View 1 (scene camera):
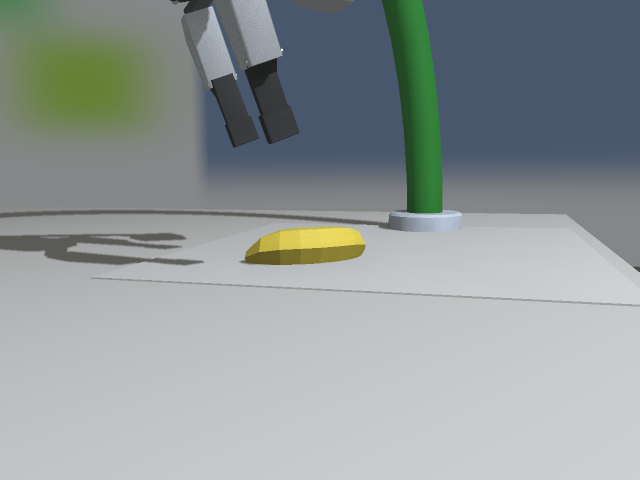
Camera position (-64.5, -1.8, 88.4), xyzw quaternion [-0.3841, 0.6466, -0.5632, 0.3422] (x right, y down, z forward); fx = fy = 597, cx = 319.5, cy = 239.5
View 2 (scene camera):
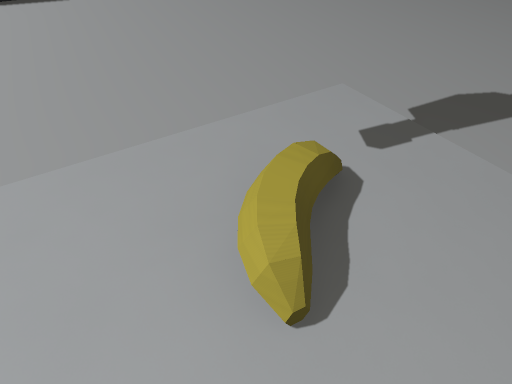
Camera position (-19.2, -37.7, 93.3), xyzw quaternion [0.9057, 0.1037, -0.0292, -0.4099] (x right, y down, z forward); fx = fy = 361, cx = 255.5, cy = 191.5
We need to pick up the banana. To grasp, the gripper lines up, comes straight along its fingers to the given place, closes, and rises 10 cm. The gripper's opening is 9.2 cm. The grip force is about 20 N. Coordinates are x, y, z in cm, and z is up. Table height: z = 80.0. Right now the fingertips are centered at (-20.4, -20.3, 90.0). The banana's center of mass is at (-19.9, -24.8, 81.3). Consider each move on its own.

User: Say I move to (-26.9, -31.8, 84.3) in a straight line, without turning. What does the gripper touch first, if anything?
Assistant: Nothing

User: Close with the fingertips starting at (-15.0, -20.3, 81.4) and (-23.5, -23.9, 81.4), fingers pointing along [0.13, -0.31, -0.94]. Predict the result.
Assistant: It slips out of the fingers as they lift.

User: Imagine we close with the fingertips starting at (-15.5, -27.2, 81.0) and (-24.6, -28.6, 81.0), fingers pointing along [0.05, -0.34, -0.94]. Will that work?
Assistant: Yes

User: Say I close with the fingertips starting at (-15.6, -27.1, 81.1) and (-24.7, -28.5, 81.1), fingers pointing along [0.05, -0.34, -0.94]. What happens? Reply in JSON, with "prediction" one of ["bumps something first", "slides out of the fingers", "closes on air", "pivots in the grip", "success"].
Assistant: {"prediction": "success"}

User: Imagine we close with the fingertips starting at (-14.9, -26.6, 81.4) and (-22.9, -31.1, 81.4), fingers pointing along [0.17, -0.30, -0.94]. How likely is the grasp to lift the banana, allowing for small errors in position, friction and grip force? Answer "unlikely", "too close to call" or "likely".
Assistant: too close to call

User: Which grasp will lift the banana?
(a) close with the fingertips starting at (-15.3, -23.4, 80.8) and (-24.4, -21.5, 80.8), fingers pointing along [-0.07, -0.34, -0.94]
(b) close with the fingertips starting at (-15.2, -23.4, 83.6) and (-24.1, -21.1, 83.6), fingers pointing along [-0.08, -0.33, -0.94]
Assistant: (a)

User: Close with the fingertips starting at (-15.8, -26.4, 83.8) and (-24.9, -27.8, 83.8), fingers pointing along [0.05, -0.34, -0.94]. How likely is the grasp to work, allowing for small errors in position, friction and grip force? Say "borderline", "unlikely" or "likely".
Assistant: unlikely

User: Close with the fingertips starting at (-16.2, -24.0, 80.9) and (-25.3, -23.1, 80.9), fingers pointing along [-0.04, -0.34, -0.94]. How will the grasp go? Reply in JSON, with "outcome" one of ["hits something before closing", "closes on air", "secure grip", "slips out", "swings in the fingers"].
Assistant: {"outcome": "secure grip"}

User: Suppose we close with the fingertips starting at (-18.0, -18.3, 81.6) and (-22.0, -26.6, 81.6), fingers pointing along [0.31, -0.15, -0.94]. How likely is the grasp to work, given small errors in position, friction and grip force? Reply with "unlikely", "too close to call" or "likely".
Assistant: unlikely

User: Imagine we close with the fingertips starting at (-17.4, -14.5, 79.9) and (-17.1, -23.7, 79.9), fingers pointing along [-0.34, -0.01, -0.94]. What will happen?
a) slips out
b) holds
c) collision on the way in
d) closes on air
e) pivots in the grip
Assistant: c
